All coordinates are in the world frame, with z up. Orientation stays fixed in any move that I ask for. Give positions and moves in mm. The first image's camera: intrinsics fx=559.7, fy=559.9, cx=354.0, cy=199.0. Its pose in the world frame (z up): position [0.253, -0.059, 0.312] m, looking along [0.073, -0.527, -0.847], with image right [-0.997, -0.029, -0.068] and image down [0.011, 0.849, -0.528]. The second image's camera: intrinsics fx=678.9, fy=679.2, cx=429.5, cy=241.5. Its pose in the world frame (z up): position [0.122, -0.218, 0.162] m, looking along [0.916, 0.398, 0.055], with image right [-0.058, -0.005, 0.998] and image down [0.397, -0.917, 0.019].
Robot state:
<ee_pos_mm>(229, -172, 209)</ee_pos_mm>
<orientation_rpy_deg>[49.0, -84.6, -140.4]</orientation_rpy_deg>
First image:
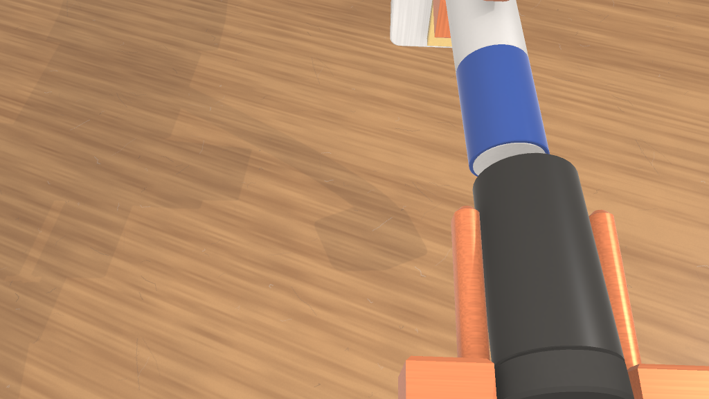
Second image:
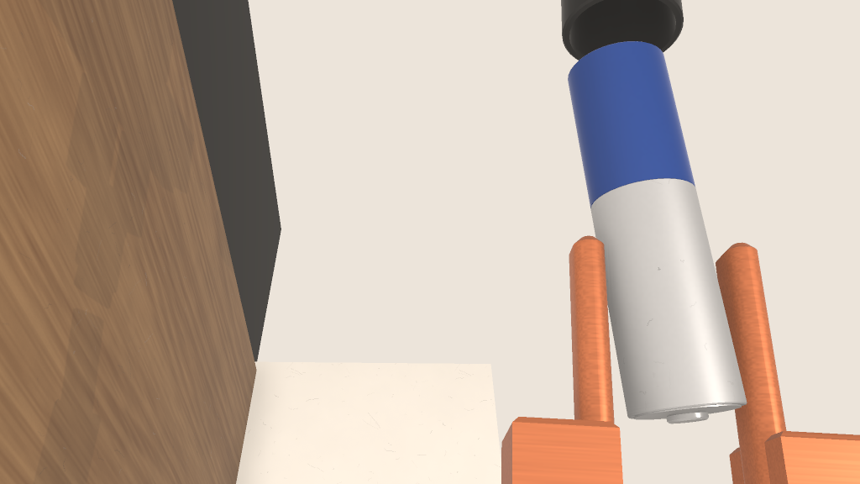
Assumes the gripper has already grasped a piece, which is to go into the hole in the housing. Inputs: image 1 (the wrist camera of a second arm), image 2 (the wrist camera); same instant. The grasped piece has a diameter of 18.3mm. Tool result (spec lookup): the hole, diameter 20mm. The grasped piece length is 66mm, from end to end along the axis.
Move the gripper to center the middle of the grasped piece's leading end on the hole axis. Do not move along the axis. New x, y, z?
(227, -172, 210)
